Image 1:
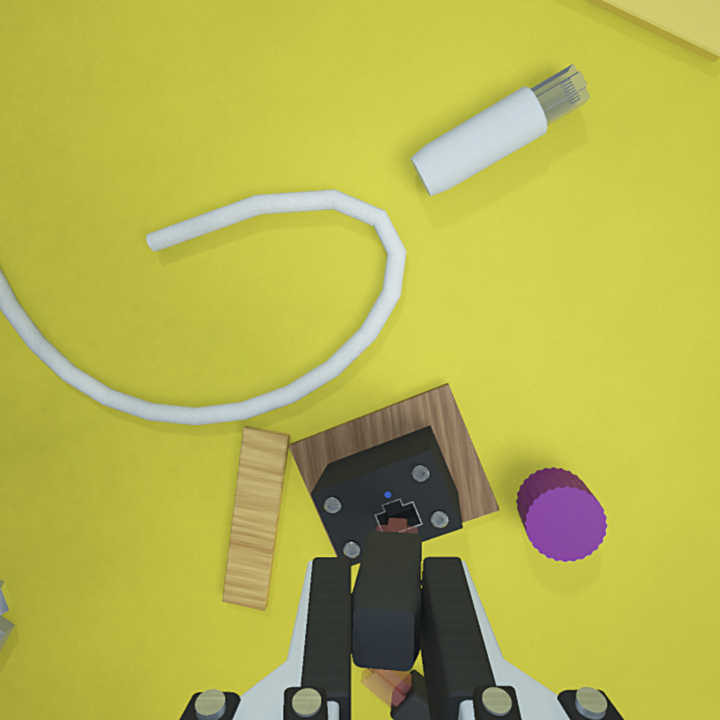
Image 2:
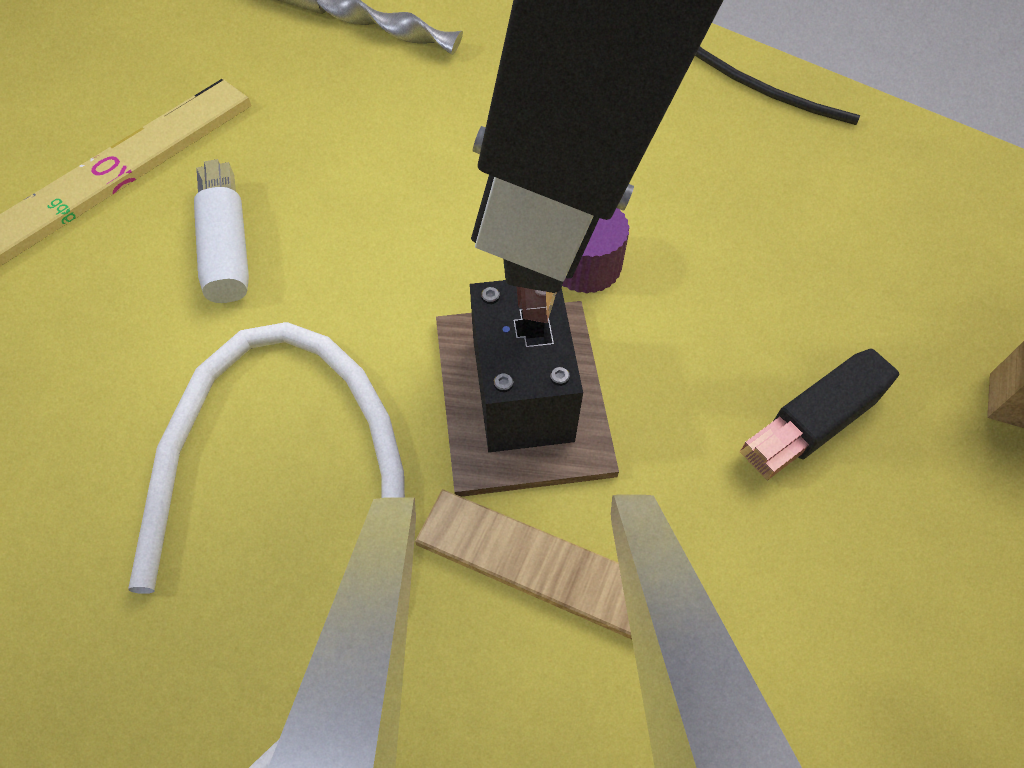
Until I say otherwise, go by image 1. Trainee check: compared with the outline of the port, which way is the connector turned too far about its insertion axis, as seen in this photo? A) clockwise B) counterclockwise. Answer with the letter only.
A
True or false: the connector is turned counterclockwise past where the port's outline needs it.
False
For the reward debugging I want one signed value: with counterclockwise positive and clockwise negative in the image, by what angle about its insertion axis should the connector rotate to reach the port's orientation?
23.1°
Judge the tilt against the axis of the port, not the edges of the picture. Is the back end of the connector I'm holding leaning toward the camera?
Yes.
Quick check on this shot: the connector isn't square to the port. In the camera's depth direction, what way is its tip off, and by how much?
Away from the camera, 4.0°
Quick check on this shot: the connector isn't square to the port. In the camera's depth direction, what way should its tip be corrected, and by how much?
Toward the camera, 4.0°
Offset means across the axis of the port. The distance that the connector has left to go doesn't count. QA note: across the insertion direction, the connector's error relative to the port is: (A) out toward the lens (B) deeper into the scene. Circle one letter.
B
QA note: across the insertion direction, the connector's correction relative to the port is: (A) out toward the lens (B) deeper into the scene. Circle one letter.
A
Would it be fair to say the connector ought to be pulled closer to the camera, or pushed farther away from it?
pulled
